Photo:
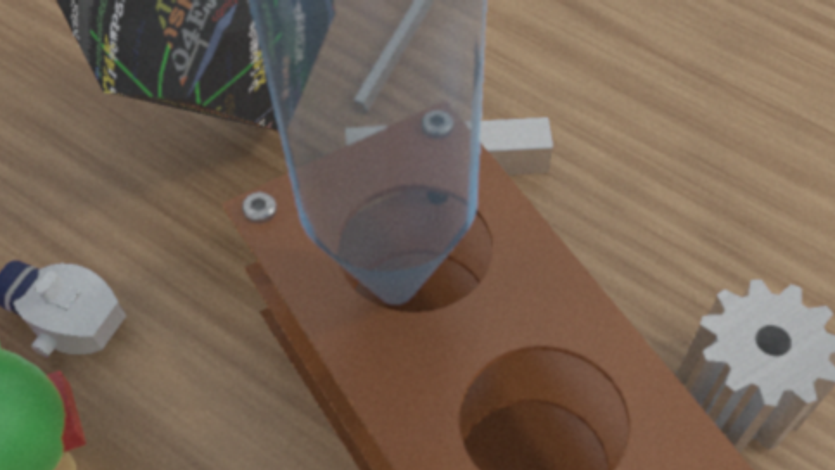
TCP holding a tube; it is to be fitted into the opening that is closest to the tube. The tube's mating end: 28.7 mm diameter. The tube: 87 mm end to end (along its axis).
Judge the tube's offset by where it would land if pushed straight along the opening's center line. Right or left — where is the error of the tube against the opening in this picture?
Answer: Left

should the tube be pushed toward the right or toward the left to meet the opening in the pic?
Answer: toward the right

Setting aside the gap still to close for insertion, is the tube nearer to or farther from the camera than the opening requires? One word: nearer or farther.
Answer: nearer

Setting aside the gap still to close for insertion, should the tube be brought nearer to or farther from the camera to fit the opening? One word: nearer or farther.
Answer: farther

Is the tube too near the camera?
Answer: Yes
